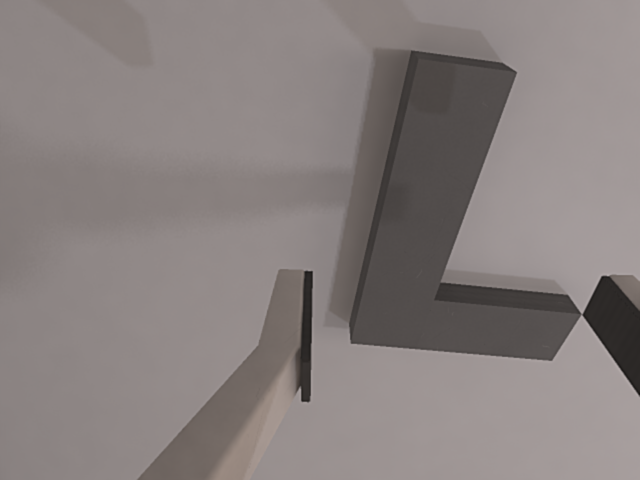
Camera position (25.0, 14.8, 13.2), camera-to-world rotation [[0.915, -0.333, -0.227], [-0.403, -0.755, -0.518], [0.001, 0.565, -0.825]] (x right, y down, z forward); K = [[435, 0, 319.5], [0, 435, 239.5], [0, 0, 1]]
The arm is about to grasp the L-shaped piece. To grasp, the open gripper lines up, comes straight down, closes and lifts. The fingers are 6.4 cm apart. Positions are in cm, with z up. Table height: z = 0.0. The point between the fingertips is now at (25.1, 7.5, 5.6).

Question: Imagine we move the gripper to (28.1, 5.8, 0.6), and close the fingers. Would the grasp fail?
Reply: Yes.
